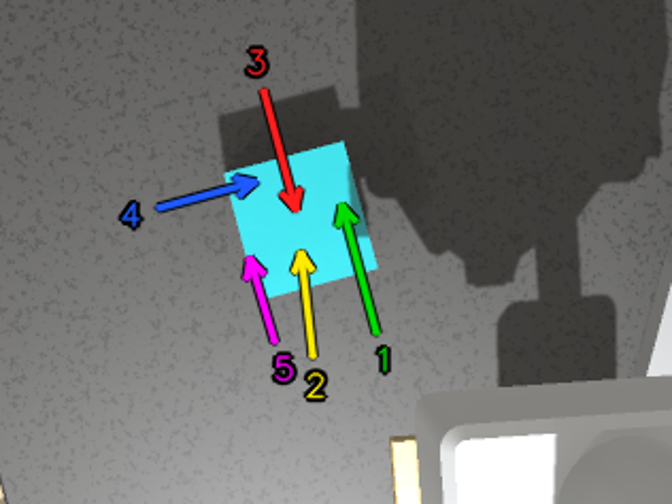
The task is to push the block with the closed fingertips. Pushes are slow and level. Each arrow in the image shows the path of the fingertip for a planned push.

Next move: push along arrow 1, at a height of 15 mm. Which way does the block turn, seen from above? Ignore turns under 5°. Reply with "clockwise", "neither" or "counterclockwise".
counterclockwise
